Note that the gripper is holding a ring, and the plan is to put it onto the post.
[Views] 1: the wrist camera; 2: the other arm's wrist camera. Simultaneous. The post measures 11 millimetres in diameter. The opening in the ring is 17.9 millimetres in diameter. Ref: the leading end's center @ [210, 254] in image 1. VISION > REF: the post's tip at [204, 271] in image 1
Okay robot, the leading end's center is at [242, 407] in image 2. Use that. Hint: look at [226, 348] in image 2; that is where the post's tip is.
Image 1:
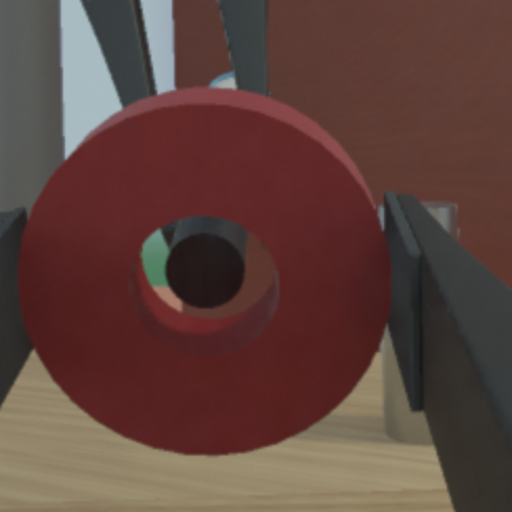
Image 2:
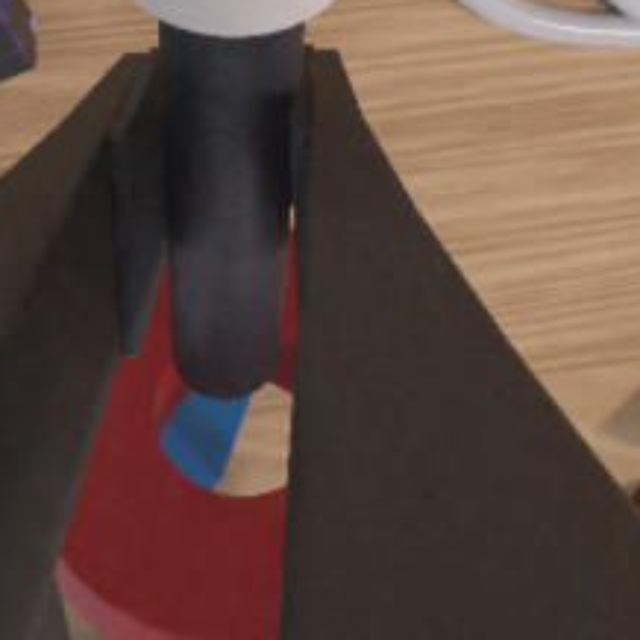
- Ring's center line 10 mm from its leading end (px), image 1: [204, 283]
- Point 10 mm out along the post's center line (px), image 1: [199, 300]
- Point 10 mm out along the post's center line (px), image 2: [225, 395]
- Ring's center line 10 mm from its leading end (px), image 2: [241, 451]
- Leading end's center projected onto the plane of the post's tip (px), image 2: [243, 385]
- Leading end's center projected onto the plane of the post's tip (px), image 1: [212, 242]

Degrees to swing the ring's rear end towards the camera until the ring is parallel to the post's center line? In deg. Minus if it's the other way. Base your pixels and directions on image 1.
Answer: 0

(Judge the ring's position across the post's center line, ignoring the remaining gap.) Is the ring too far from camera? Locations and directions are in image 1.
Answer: No

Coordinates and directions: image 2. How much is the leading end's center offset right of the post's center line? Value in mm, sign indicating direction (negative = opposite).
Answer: 2

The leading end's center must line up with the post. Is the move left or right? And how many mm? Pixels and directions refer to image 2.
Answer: Left, 2 mm
